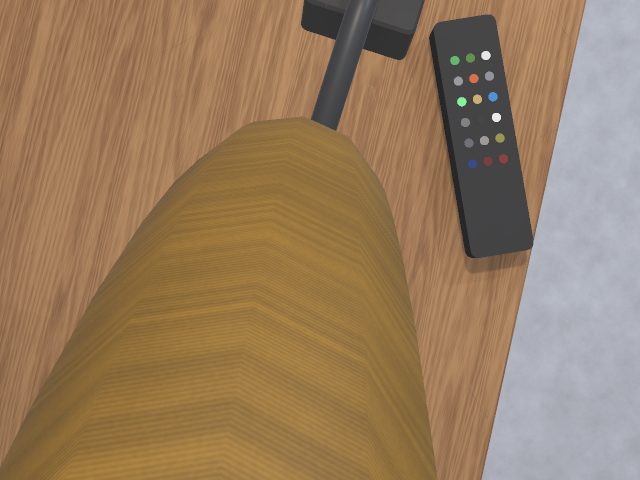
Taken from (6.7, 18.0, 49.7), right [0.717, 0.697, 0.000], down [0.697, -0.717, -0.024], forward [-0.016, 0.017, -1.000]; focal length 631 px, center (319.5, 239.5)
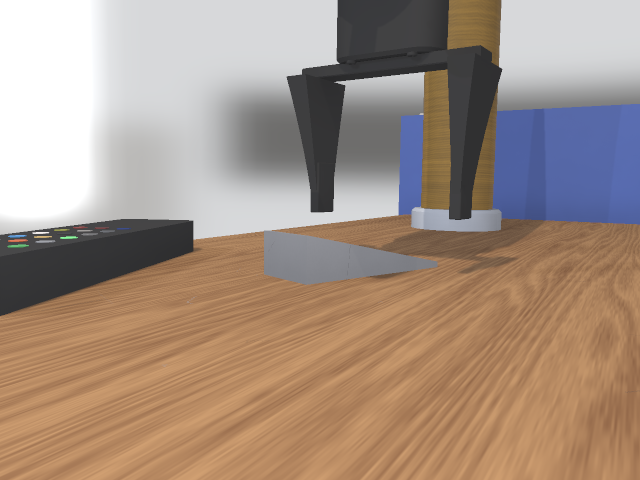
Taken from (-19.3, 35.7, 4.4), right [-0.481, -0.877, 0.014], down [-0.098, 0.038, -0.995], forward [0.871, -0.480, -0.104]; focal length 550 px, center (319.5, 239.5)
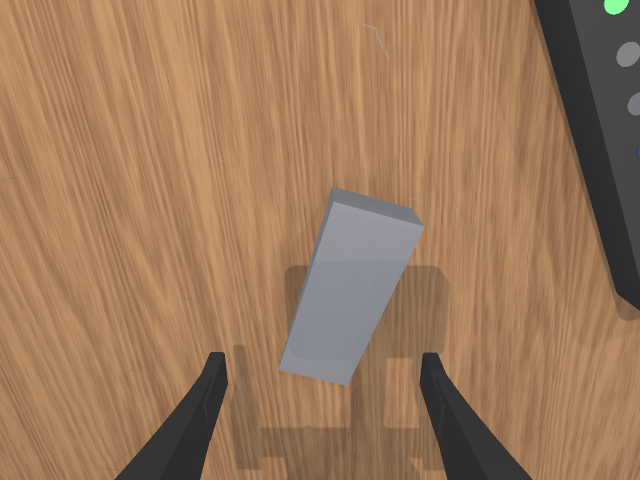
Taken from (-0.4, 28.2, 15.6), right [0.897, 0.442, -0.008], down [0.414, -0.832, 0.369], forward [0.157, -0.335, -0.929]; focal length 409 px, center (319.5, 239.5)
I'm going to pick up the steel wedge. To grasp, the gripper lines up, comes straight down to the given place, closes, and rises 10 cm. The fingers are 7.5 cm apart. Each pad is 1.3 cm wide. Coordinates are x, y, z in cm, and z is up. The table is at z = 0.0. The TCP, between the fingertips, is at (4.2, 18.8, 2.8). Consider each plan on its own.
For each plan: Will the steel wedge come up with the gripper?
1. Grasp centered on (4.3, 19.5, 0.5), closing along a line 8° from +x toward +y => Yes
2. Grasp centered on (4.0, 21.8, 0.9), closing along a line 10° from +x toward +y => Yes
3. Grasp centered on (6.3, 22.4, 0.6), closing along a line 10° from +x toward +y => No
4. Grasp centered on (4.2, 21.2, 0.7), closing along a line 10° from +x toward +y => Yes
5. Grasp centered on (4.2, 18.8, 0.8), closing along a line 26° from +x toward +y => No
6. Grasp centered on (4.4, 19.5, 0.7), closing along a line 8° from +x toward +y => Yes
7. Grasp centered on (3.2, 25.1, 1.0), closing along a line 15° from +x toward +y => Yes
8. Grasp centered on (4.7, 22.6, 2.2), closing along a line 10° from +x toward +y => No
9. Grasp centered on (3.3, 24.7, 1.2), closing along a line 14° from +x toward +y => Yes
